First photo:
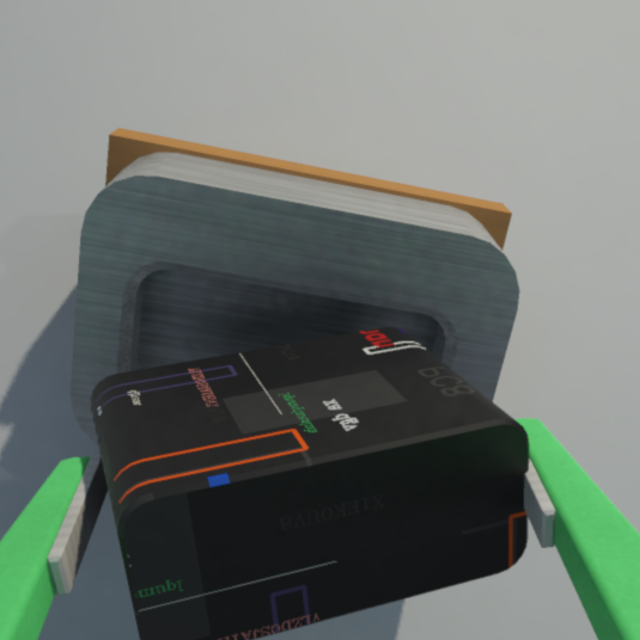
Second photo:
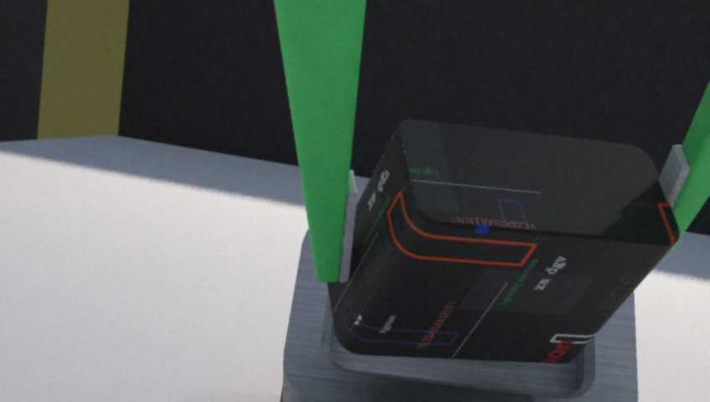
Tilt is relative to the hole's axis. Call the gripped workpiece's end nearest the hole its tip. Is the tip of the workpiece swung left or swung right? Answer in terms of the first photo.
It's swung left.
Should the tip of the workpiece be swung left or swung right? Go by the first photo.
It should be swung right.
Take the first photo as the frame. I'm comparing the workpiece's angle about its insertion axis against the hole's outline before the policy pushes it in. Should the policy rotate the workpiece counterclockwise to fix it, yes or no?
No.
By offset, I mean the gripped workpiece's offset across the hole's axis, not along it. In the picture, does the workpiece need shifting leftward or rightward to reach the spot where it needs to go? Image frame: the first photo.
It needs shifting rightward.
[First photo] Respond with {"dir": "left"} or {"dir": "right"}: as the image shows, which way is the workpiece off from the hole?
{"dir": "left"}
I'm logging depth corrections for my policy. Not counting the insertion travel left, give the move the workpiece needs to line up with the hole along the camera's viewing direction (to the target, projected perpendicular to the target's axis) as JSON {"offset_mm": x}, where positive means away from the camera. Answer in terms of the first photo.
{"offset_mm": -4.7}
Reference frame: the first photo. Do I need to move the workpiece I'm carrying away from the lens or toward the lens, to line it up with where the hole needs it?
I need to move it toward the lens.
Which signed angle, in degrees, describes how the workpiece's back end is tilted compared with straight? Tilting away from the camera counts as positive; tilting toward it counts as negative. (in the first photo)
-3°
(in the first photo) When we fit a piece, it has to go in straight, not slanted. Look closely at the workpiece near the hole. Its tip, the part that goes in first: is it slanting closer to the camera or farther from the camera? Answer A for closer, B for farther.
B
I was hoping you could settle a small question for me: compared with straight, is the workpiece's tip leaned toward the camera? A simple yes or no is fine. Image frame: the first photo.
No
